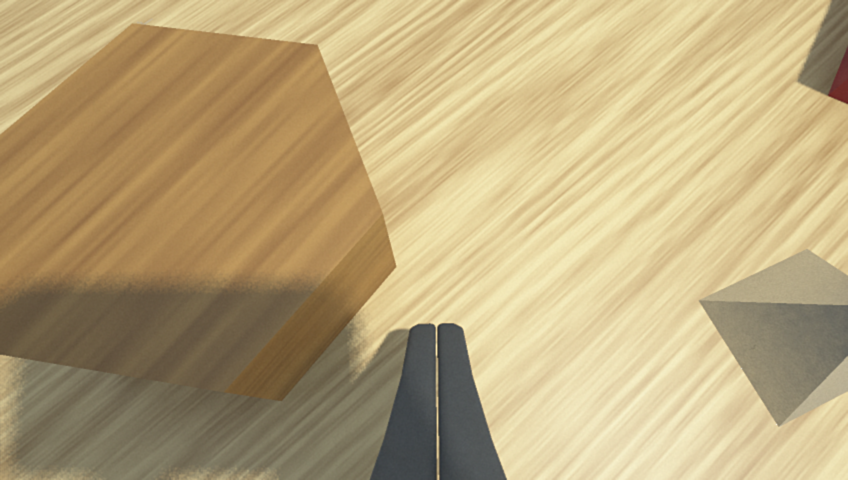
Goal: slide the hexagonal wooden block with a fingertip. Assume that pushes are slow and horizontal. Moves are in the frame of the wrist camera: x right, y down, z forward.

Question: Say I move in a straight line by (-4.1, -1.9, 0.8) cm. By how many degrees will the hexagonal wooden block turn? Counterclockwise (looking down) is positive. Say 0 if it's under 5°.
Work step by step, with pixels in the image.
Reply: The push goes from (436, 330) to (261, 242).
In the image, it goes mostly left.
The center of mass is at (209, 218). Projected to the push's height, it's at (214, 223).
The push's line passes through the center of mass.
Pushing left, through the center of mass, slides it with almost no turn.
Answer: 0

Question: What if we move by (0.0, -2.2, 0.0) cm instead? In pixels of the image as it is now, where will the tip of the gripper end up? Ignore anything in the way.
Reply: (436, 232)
